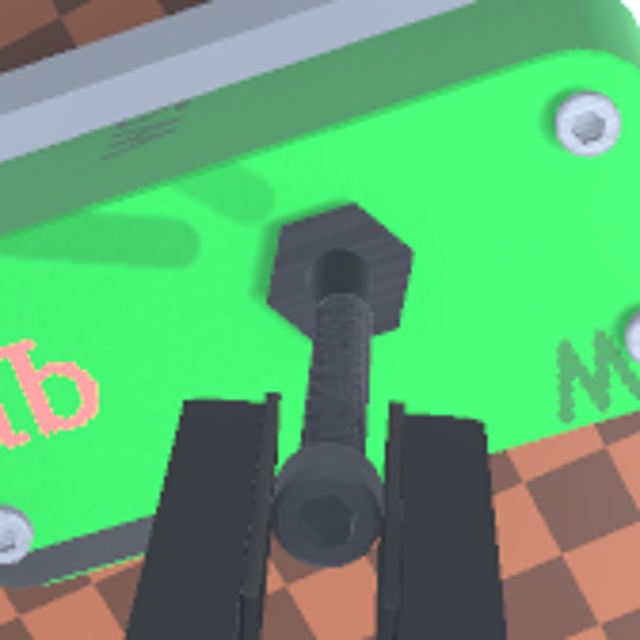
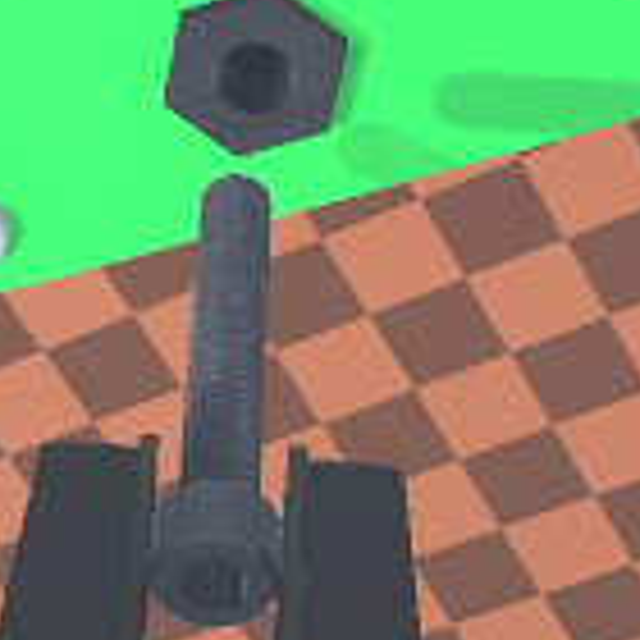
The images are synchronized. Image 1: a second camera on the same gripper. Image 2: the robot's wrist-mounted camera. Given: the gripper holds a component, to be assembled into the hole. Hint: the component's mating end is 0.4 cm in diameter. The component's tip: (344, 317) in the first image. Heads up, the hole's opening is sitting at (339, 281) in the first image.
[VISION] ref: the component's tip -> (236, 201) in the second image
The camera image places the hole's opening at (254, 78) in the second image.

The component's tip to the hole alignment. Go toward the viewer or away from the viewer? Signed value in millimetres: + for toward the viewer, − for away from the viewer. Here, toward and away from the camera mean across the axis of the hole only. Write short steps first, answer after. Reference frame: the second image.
The second image: tip at (236, 201), hole at (254, 78)
The first image: tip at (344, 317), hole at (339, 281)
Let g be the gap along the axis, d the offset away from the second image's camera, and s the offset to the right in the second image
s ≈ -0.6 mm
In the second image it looks 6.7 mm out along the axis: 0.54 g + 0.84 d = 6.7
In the first image it looks 2.4 mm out along the axis: 0.35 g - 0.93 d + 0.04 s = 2.4
Solving: g = 10.4 mm, d = 1.3 mm
=> 1.3
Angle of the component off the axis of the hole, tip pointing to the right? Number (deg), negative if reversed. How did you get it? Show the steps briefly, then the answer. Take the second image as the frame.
Tip at (236, 201)
30 mm back along its center line: (214, 572)
If it were straight, that would be at (214, 572)
The difference has a component of 0.0 px to the right
At about 21.54 px/mm, that's 0.0 / 21.54 = 0.0 mm
Its rear end leans asin(0.0 / 30) = 0° that way
=> 0
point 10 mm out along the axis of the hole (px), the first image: (334, 332)
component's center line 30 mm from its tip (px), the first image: (326, 515)
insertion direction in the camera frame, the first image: [0.09, -0.37, 0.92]
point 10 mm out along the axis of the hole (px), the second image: (249, 177)
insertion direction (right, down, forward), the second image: [0.08, -0.62, 0.78]
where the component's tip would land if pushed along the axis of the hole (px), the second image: (242, 97)
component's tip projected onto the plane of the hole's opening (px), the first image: (349, 264)
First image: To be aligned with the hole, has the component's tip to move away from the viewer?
yes
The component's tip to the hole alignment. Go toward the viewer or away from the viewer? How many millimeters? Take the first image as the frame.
away, 1.3 mm
